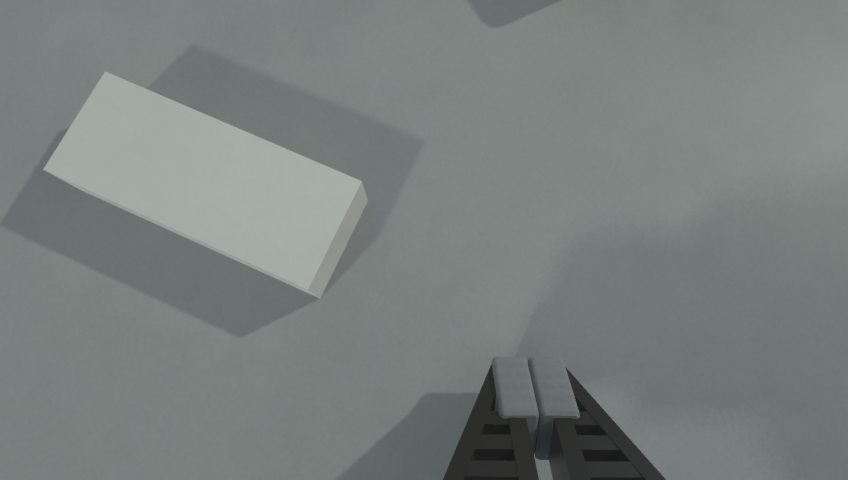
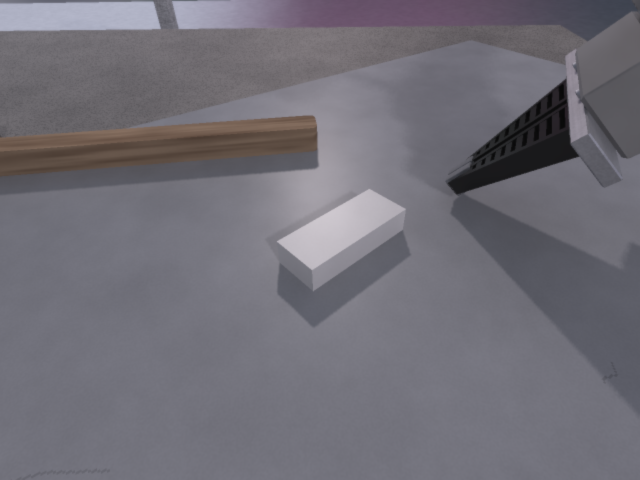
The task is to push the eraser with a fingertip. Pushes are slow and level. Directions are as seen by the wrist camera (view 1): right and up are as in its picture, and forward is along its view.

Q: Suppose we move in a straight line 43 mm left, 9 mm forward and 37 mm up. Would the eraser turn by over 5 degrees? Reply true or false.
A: true
